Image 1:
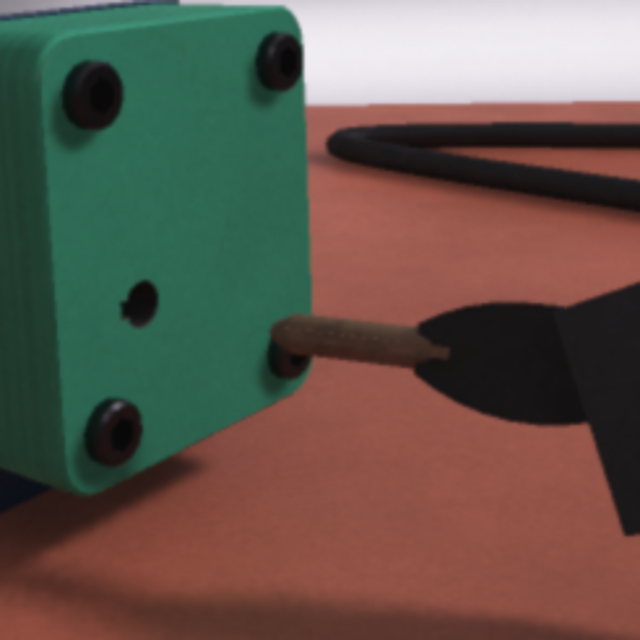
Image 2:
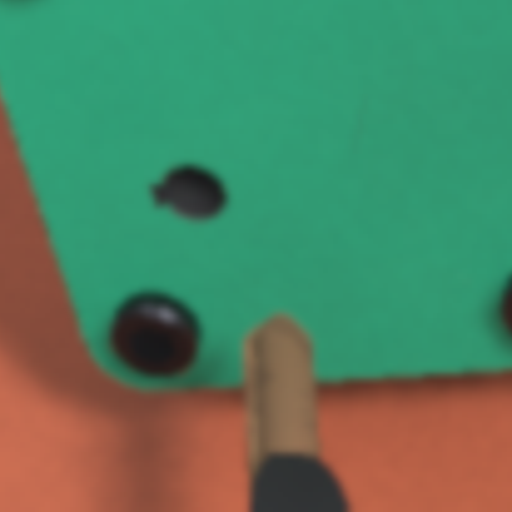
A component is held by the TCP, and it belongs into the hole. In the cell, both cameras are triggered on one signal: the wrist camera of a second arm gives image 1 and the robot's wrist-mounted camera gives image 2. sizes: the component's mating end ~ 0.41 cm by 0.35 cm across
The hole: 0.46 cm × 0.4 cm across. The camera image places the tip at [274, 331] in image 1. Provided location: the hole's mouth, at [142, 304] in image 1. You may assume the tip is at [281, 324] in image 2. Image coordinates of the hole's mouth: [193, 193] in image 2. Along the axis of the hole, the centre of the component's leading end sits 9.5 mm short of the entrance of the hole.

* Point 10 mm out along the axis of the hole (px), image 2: [160, 301]
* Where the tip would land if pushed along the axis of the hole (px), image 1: [193, 313]
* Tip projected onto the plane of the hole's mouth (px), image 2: [306, 219]
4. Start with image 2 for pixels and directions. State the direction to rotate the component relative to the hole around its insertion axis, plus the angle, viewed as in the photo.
counterclockwise, 17°
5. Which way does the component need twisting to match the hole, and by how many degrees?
Counterclockwise, 17°
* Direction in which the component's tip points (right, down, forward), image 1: [-0.88, -0.03, 0.48]
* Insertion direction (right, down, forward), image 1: [-0.75, -0.07, 0.65]
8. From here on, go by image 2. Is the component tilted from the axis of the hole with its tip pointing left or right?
Left
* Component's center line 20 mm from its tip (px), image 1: [498, 357]
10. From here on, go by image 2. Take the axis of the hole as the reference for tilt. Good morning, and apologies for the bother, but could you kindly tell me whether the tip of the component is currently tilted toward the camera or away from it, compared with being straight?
Away
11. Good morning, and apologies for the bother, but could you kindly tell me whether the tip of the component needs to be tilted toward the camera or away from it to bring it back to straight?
Toward
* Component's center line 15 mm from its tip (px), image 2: [291, 504]
